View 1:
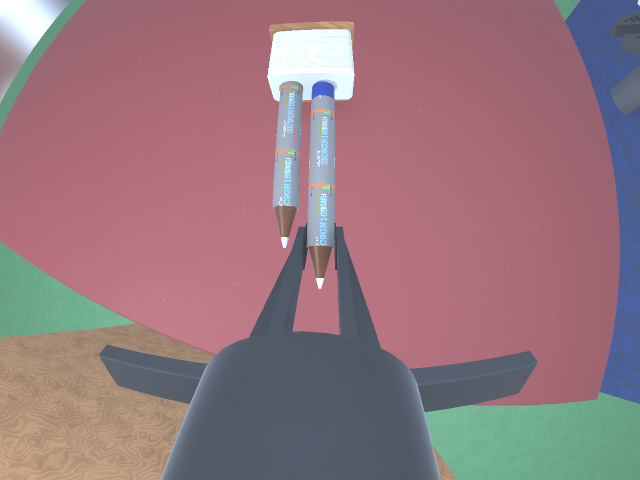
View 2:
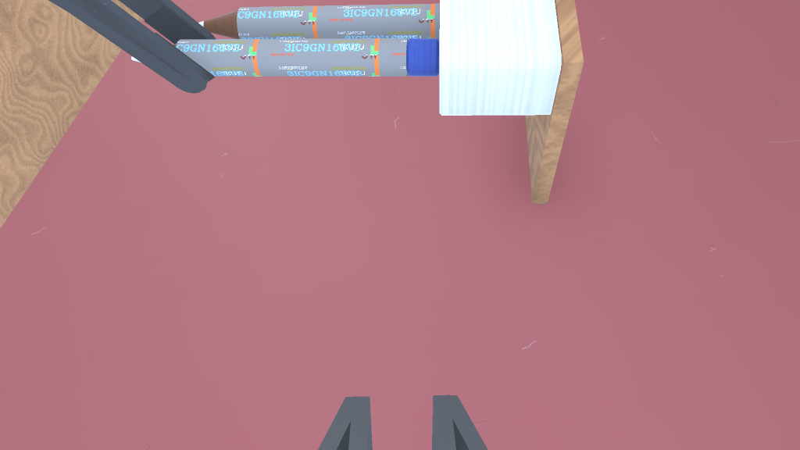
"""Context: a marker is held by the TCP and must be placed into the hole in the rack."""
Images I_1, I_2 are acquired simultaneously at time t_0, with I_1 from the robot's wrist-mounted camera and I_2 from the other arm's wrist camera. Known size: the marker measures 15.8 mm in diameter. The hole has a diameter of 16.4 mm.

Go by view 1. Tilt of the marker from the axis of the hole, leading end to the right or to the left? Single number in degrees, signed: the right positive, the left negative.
1

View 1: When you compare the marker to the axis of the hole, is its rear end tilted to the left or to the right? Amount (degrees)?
1° left
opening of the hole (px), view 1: (325,87)
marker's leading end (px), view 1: (323,87)
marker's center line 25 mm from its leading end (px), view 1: (322,115)
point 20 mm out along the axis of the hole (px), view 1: (325,110)
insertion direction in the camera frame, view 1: [0.00, -0.99, 0.17]
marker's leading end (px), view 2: (439,57)
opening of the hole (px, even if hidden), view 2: (439,61)
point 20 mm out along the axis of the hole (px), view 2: (392,61)
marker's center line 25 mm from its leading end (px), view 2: (380,57)
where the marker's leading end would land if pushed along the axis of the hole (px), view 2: (439,57)
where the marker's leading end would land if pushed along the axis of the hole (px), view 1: (323,87)

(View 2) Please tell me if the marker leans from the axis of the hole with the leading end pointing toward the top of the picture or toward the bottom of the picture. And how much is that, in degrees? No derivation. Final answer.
1° down

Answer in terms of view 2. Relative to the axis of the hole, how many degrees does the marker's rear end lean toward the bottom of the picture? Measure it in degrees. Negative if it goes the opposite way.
-1
